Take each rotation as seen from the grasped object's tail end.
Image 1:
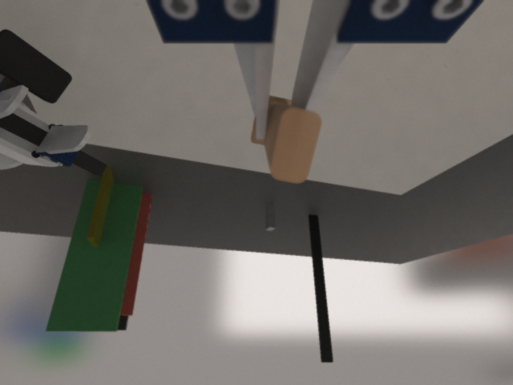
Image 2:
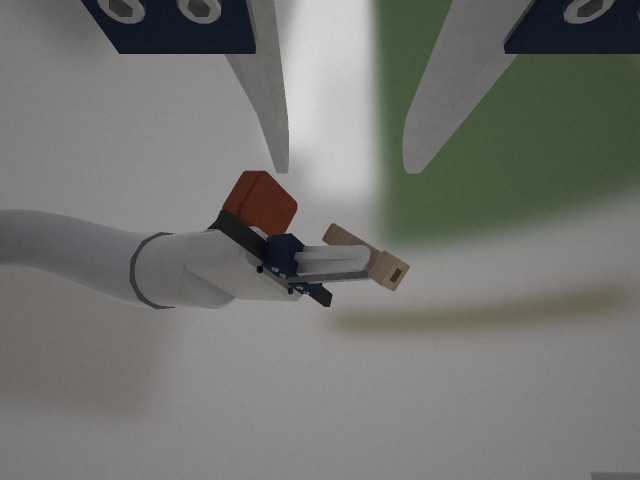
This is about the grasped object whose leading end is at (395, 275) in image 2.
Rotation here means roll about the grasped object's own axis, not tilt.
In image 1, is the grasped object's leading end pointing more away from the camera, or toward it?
away
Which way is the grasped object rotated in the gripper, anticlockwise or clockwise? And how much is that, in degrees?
11° clockwise
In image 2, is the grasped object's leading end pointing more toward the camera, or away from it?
toward
